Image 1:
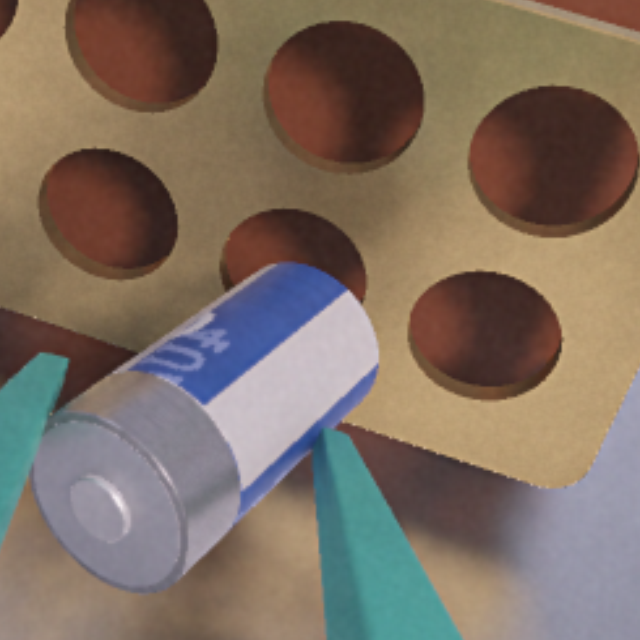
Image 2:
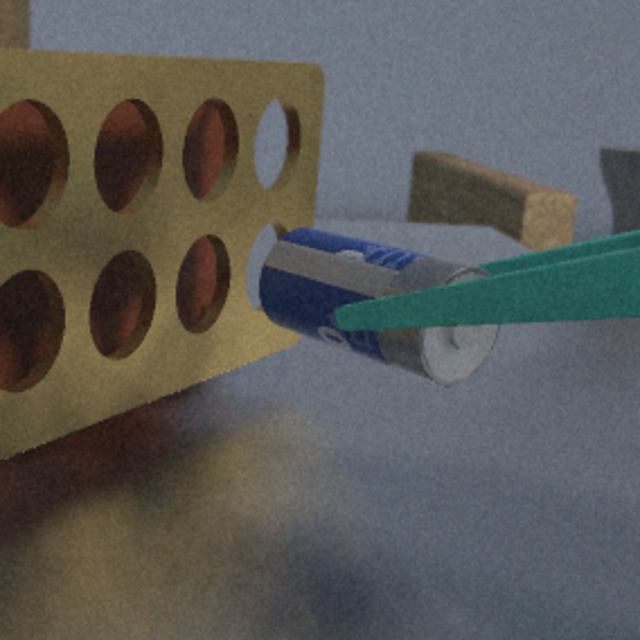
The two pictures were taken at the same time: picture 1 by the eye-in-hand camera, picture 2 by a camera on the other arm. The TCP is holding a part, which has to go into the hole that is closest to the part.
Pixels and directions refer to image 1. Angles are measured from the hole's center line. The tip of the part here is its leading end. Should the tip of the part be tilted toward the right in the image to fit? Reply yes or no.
no
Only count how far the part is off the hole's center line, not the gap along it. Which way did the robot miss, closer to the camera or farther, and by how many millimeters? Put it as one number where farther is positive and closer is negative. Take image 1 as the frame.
-4.8 mm
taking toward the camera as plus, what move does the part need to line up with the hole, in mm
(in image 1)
-4.8 mm
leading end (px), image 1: [306, 338]
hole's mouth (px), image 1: [292, 275]
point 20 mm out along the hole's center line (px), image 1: [267, 336]
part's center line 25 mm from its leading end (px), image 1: [216, 412]
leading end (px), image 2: [297, 278]
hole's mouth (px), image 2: [204, 284]
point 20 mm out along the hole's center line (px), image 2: [272, 296]
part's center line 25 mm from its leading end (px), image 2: [372, 300]
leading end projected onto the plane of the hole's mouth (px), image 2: [217, 265]
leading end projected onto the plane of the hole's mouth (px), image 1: [332, 266]
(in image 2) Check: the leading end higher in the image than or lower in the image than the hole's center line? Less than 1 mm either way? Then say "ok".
higher
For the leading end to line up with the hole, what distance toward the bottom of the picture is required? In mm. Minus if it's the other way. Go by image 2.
5.7
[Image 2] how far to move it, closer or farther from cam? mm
closer, 5.1 mm
